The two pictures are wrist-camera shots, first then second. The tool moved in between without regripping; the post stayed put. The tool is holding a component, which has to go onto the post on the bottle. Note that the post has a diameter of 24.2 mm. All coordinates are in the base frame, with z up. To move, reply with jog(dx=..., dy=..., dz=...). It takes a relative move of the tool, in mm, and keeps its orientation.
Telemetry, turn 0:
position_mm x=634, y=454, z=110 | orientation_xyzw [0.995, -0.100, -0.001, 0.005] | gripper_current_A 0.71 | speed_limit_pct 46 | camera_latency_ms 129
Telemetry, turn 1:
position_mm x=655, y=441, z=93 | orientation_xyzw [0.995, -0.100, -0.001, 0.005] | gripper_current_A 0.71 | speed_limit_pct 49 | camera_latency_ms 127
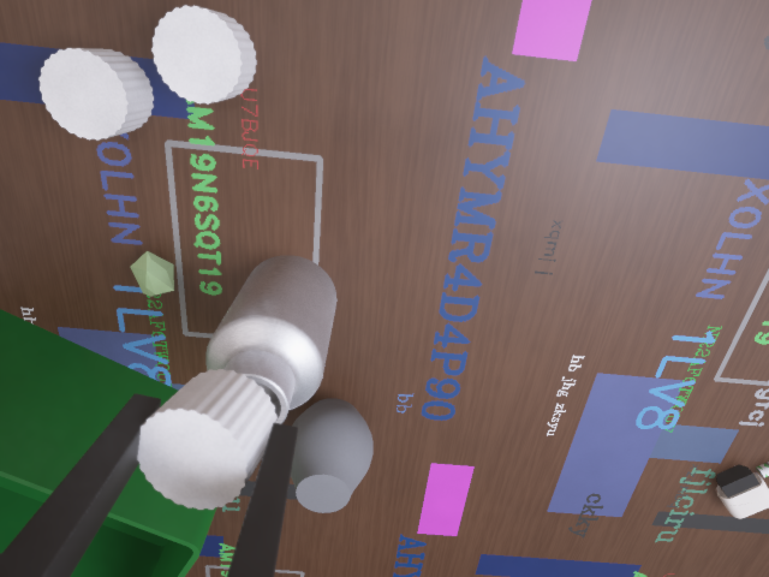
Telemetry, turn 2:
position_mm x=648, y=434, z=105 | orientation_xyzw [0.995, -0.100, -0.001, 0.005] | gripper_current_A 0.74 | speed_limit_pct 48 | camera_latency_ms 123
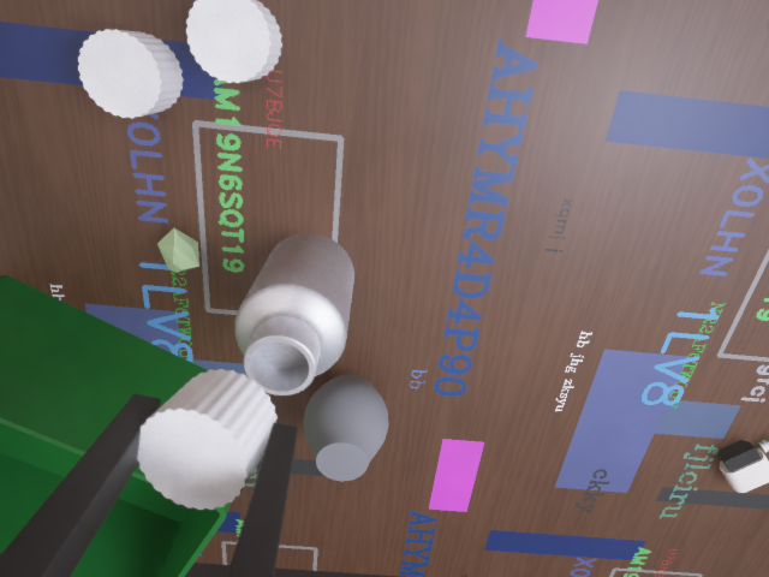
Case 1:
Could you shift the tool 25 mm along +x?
jog(dx=25, dy=0, dz=0)

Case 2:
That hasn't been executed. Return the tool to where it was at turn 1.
jog(dx=7, dy=7, dz=-12)
